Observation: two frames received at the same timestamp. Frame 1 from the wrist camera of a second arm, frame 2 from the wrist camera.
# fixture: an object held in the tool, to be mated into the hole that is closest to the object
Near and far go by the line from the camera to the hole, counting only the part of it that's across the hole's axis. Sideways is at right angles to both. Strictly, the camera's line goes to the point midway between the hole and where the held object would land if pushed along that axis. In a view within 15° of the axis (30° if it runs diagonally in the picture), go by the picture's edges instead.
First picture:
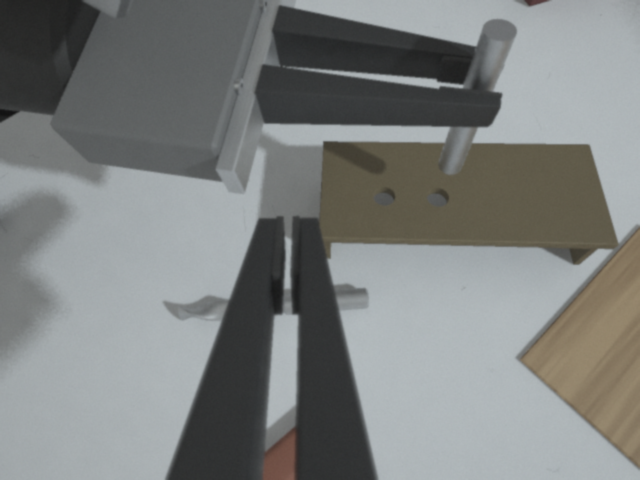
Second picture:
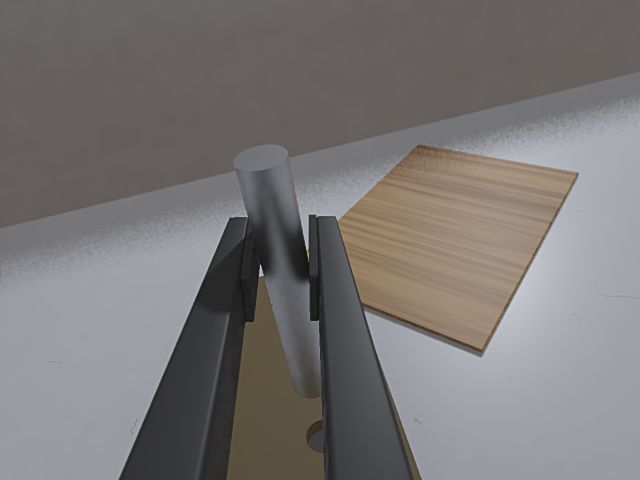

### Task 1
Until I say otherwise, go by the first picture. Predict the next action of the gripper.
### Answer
It's lined up and straight, so push it straight in.
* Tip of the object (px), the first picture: (449, 165)
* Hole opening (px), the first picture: (437, 197)
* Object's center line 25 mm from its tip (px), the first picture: (465, 122)
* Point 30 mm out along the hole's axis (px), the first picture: (453, 156)
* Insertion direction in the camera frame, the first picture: [0.03, 0.46, 0.89]
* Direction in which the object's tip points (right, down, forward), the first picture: [0.03, 0.46, 0.89]
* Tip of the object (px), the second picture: (312, 382)
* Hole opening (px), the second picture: (323, 435)
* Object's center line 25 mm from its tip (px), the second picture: (296, 311)
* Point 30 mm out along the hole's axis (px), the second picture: (308, 367)
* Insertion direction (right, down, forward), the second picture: [0.13, 0.79, 0.60]
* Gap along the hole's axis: 24.2 mm
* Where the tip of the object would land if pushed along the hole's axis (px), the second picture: (323, 435)
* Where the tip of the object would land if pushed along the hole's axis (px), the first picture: (437, 197)
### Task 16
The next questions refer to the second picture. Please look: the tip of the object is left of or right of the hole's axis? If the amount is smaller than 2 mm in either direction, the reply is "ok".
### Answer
ok
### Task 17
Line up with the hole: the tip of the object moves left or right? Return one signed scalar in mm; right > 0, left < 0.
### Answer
-0.1
